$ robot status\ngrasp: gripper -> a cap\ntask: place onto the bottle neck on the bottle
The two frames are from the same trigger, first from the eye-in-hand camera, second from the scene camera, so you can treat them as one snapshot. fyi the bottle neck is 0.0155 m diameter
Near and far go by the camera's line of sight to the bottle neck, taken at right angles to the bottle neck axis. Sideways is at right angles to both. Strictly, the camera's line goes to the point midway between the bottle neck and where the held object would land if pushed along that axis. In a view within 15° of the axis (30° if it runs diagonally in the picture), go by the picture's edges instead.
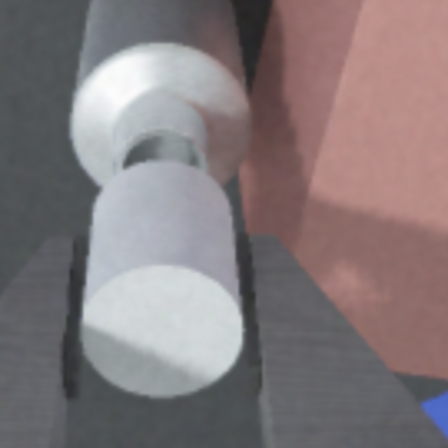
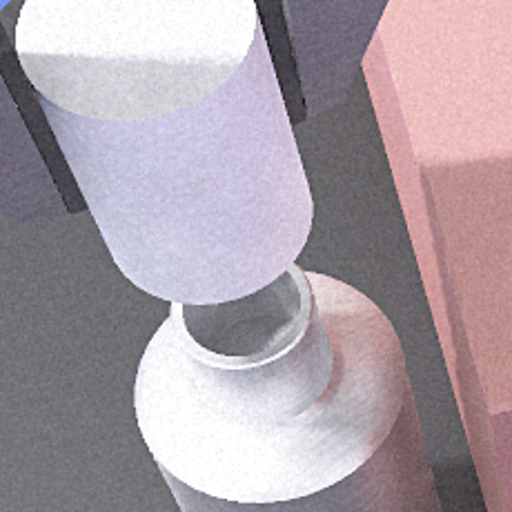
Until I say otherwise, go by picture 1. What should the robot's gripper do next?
It's lined up and straight, so guide it straight on.
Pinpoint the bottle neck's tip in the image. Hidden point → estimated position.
[161, 171]
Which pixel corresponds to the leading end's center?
[162, 221]
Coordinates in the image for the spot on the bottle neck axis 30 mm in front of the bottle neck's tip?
[161, 273]
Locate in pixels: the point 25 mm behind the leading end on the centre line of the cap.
[162, 319]
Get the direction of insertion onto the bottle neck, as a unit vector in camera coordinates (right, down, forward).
[-0.02, -0.54, 0.84]
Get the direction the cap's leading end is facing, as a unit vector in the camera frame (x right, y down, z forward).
[-0.02, -0.55, 0.84]
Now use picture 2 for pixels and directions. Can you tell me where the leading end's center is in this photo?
[210, 219]
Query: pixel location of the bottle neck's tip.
[241, 305]
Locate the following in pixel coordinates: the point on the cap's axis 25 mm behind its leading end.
[145, 49]
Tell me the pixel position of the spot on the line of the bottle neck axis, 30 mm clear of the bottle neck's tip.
[173, 125]
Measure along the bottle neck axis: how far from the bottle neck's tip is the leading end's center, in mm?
15.5 mm
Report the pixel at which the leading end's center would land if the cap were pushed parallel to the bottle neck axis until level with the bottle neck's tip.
[243, 306]
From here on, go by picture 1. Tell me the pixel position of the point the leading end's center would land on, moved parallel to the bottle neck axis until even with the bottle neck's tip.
[162, 172]
